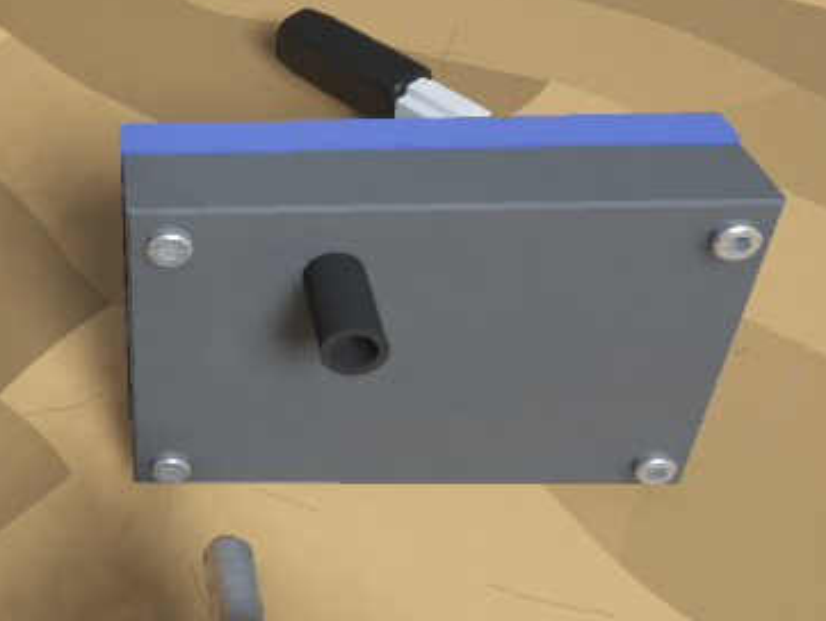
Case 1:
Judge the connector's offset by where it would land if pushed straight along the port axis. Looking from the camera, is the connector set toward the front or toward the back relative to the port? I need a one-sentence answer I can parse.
It is set toward the back.

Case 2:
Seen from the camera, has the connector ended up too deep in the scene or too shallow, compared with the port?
Too deep

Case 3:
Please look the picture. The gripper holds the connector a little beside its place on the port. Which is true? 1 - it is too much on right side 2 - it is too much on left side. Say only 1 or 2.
2

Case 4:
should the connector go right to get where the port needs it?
yes
